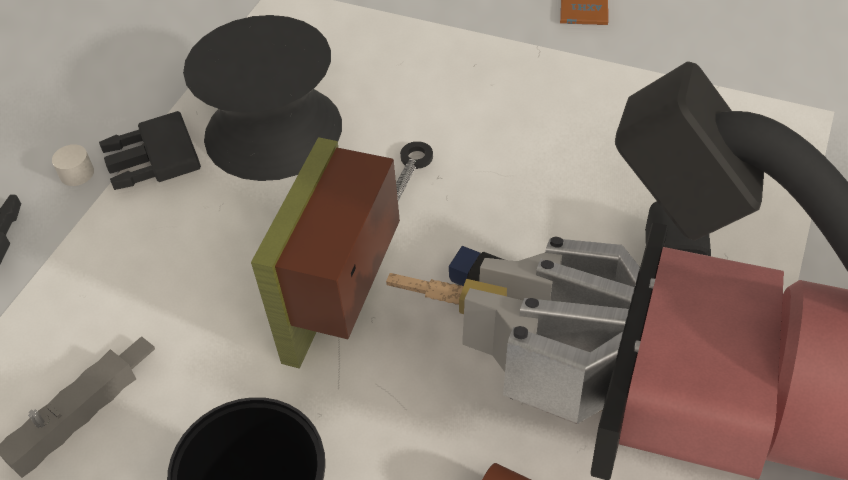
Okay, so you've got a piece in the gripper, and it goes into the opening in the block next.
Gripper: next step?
It's lined up and straight, so guide it straight in.
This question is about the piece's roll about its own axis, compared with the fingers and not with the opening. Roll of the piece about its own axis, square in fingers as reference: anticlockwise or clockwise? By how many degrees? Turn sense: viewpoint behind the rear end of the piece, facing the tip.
Can't tell exactly from this view: probably between 9° clockwise and 33° anticlockwise. I'd look again from closer, or from another side.
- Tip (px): (388, 278)
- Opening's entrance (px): (353, 270)
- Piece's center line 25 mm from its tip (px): (456, 294)
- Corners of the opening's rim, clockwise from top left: (355, 263), (355, 268), (351, 278), (350, 273)
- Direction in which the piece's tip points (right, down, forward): [-0.95, -0.21, 0.23]
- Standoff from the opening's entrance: 13.1 mm
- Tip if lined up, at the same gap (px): (388, 278)
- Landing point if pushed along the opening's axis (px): (353, 270)
